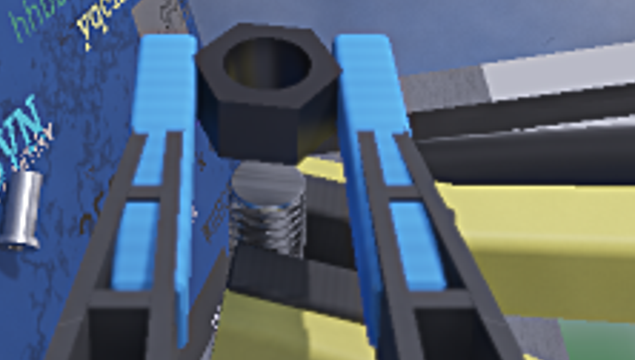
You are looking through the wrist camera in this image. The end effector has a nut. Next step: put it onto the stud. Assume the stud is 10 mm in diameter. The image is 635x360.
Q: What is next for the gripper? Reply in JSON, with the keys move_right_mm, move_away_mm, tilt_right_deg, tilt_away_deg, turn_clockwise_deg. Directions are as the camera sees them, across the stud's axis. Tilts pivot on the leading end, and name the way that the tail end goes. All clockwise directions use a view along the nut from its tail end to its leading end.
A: {"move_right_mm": 0.3, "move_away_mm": -0.1, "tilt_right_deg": 0, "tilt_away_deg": 0, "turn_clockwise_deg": 0}
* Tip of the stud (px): (267, 181)
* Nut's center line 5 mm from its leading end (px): (266, 86)
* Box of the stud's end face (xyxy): [229, 155, 305, 208]
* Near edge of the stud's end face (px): (266, 208)
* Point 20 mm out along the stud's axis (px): (269, 48)
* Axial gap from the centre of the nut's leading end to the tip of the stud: 9.4 mm
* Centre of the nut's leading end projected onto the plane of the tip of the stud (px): (265, 180)
